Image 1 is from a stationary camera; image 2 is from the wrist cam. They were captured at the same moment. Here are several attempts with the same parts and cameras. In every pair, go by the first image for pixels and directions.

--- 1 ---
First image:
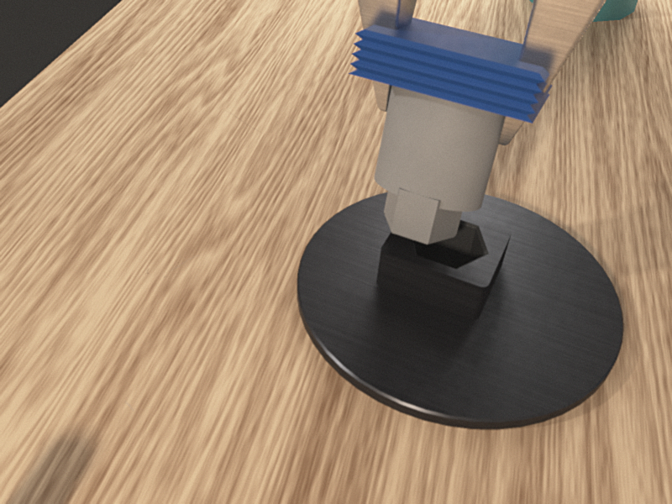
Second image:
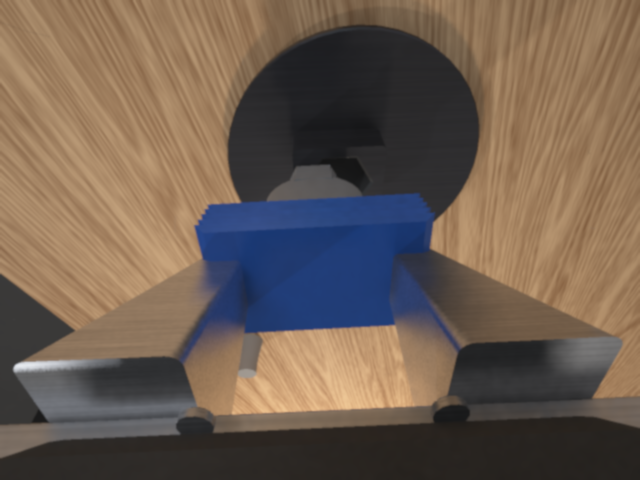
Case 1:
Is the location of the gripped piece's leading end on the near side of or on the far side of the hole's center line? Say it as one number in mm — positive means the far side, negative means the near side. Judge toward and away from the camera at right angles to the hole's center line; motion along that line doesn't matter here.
1
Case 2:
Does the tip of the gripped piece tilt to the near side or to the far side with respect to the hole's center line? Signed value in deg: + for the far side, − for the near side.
-13
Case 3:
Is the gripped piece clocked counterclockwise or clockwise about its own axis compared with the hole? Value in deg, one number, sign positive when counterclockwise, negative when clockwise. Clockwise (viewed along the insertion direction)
1
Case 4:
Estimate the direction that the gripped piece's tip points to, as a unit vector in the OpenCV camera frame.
[-0.15, 0.86, 0.49]
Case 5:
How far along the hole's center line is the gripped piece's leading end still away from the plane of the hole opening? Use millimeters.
3 mm

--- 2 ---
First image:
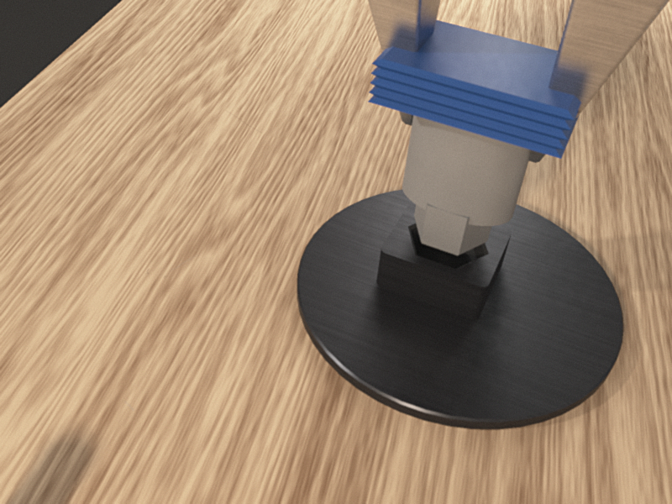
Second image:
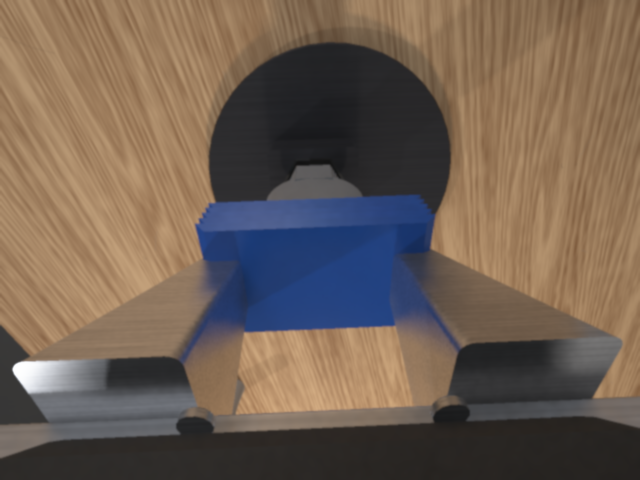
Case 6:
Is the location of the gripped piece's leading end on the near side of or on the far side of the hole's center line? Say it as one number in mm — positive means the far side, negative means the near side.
0
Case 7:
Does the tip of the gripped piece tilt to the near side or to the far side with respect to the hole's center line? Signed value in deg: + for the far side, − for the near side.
0
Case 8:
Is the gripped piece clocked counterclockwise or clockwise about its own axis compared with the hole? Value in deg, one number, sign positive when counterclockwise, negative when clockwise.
0
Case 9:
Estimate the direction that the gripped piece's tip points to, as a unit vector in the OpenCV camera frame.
[-0.07, 0.74, 0.67]
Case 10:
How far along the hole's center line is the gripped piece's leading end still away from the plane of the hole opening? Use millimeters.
4 mm

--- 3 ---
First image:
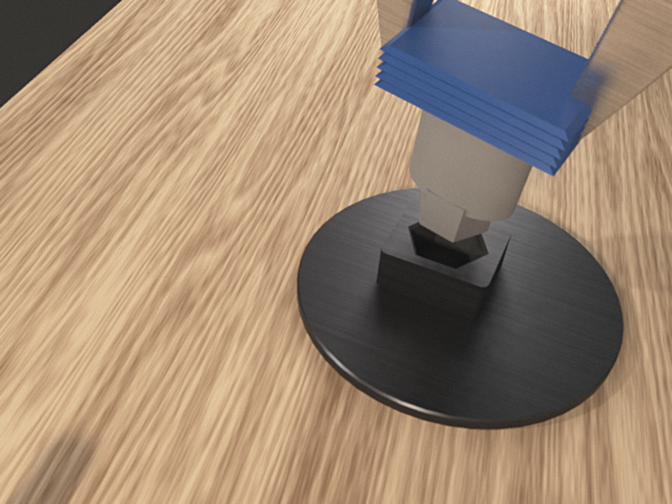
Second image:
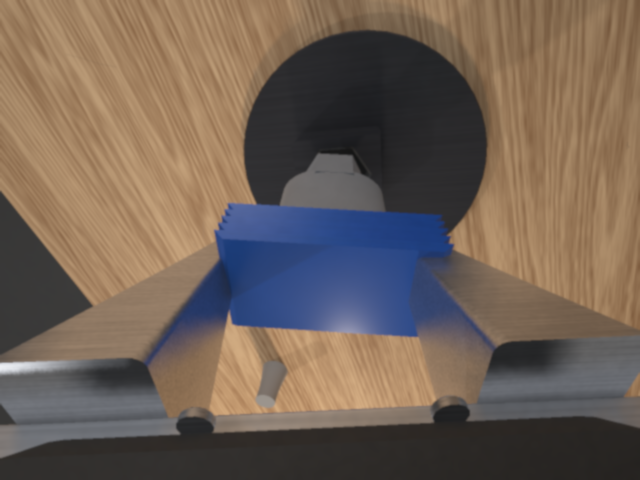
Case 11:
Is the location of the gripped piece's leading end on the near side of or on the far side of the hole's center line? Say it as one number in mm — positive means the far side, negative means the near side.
2
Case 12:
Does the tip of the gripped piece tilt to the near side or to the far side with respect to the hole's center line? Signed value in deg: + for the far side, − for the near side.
8
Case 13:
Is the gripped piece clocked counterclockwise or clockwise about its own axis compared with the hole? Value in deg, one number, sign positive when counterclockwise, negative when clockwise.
-10
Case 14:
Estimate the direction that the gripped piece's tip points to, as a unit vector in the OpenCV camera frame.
[-0.09, 0.63, 0.78]
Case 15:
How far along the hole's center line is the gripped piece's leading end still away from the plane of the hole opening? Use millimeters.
10 mm

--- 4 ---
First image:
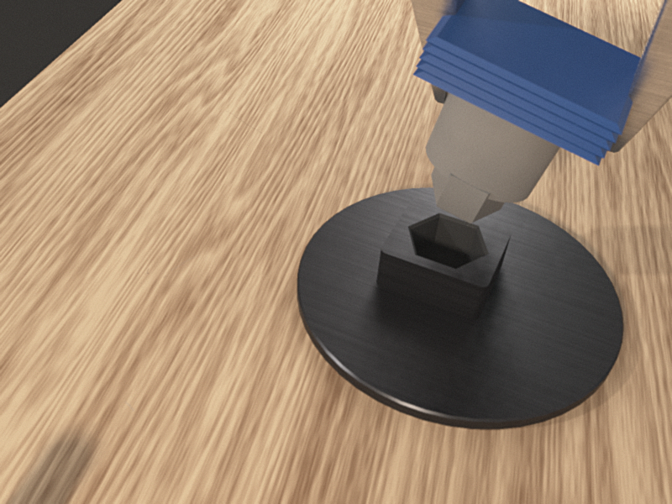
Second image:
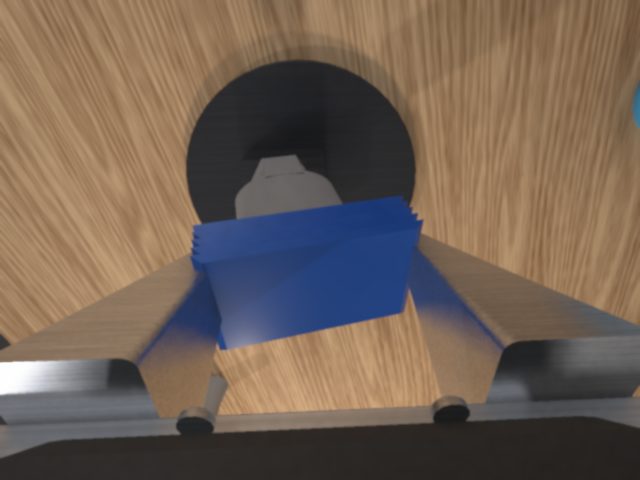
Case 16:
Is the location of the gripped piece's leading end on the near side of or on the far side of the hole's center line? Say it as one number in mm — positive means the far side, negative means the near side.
11
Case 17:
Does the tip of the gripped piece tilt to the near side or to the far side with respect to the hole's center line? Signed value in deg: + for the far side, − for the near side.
10
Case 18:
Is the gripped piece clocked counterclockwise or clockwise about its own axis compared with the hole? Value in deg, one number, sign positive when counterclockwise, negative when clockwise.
0
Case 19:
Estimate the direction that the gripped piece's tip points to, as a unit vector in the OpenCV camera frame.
[-0.20, 0.57, 0.80]
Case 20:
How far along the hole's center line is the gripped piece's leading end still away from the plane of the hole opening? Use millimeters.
13 mm

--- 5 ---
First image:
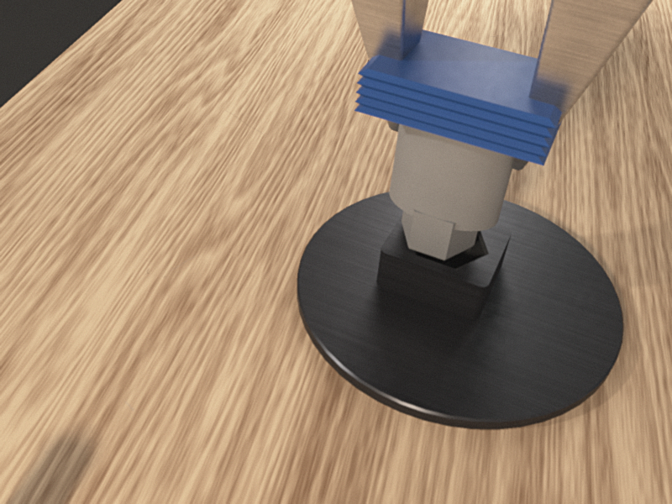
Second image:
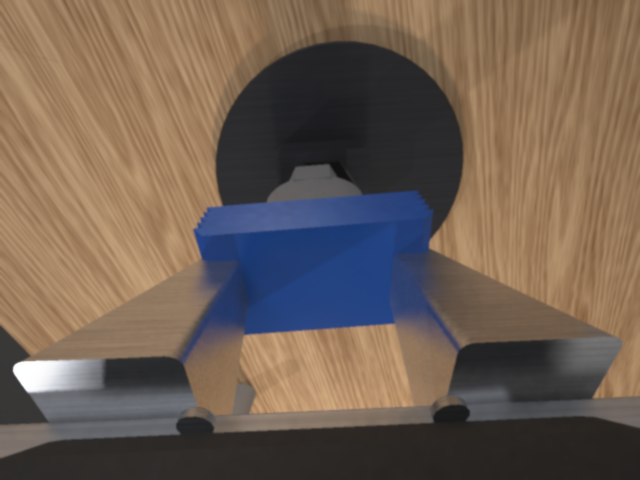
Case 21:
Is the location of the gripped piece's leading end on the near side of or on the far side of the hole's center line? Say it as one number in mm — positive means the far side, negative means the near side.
1
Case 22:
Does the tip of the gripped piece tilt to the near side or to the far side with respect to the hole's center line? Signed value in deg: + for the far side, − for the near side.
0
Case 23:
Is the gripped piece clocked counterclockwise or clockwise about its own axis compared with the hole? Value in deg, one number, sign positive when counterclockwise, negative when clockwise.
1
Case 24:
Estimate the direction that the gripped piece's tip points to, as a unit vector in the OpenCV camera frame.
[-0.07, 0.74, 0.67]
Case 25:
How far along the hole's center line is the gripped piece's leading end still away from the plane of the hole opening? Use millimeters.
0 mm

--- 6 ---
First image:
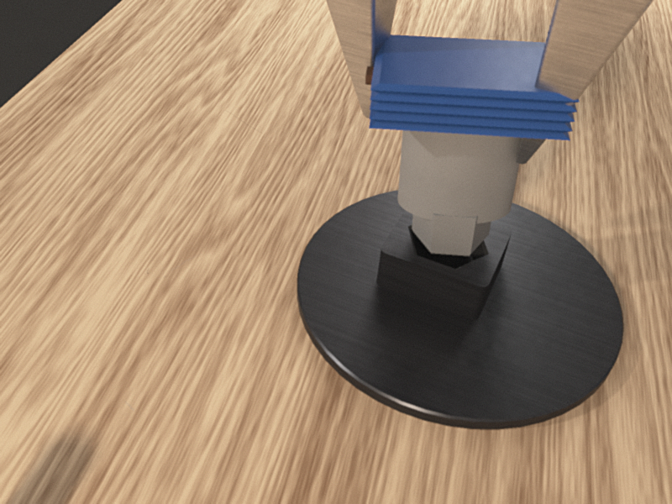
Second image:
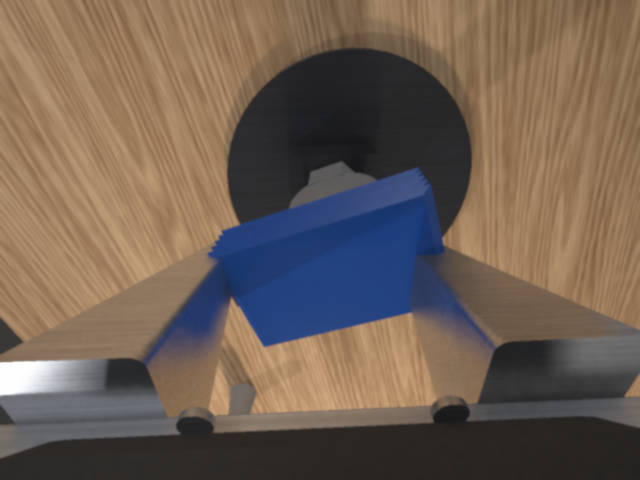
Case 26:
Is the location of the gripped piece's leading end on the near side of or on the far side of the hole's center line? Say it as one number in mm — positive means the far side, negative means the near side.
2
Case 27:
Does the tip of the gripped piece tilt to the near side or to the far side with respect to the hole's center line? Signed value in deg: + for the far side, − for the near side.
-1
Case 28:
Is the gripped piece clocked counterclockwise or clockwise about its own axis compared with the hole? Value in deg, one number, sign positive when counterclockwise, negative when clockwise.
18
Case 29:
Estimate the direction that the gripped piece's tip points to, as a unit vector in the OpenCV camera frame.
[0.00, 0.76, 0.64]
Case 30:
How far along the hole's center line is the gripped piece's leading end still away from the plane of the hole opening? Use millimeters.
1 mm
